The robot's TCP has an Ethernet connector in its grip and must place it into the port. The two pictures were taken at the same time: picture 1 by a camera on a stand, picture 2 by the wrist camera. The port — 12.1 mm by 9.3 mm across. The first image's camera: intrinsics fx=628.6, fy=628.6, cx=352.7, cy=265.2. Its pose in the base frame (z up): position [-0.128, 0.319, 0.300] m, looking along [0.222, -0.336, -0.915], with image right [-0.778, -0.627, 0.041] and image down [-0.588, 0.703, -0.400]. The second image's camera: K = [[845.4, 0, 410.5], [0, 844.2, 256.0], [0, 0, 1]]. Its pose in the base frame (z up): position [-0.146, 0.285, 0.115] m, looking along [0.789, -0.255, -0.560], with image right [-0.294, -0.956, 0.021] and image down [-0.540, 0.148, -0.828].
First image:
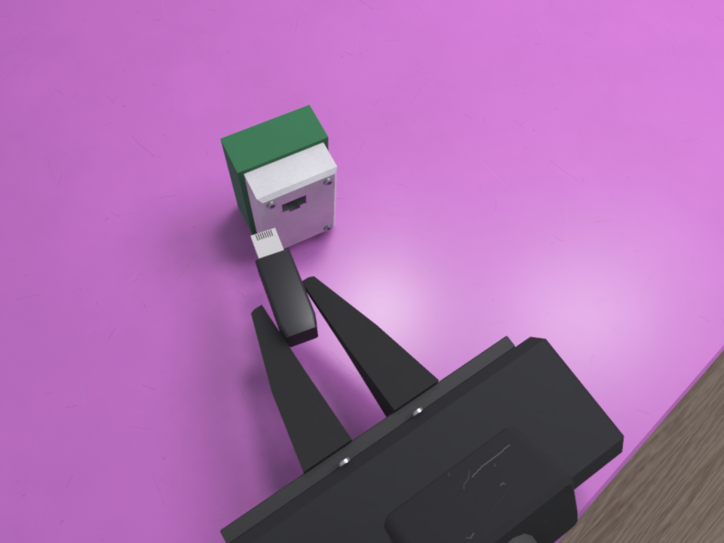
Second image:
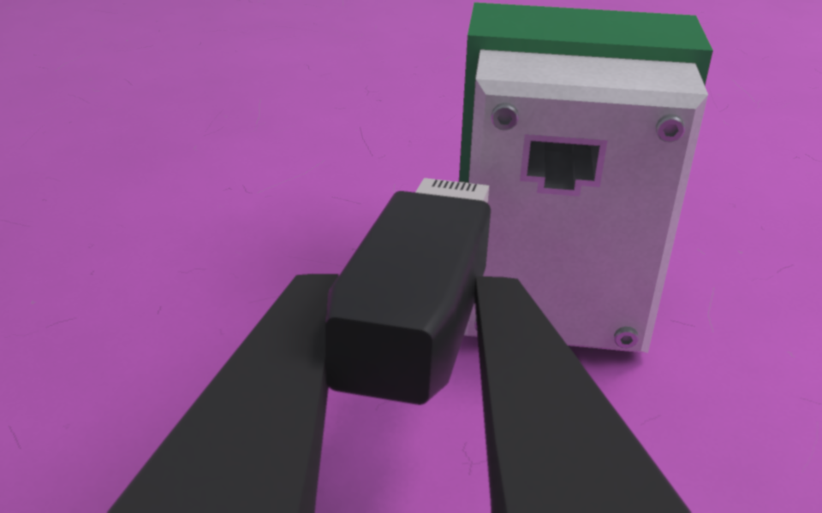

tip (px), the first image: (263, 235)
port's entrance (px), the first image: (294, 203)
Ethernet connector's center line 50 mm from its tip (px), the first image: (298, 327)
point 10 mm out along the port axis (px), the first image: (303, 221)
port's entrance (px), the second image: (562, 160)
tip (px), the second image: (455, 198)
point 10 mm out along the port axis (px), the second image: (564, 188)
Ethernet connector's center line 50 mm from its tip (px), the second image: (387, 340)
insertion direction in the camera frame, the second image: [0.12, -0.55, 0.82]
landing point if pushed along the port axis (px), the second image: (458, 182)
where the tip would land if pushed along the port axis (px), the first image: (258, 225)

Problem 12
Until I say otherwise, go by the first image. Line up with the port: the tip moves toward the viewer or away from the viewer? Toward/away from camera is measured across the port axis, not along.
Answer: toward

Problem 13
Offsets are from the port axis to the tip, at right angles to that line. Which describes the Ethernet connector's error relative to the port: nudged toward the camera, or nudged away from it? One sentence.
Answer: It's nudged away from the camera.

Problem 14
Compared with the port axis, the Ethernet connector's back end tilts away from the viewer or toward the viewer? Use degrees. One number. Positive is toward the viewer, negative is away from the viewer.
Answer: 9

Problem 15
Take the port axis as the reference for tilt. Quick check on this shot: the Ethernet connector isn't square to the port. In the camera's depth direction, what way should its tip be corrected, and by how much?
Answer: Toward the camera, 9°

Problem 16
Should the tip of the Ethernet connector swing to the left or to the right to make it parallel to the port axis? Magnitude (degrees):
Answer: left, 4 degrees

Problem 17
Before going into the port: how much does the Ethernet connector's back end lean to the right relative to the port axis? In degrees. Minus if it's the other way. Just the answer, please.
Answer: -4

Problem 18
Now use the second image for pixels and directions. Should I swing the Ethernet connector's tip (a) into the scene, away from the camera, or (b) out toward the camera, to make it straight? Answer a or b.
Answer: b

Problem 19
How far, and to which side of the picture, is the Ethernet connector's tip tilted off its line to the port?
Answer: 5° to the right

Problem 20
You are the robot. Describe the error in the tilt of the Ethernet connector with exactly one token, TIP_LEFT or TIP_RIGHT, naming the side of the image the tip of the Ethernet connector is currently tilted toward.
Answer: TIP_RIGHT

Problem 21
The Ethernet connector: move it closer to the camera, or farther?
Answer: Closer

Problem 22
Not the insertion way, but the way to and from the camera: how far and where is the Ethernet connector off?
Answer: 5.4 mm too far from the camera
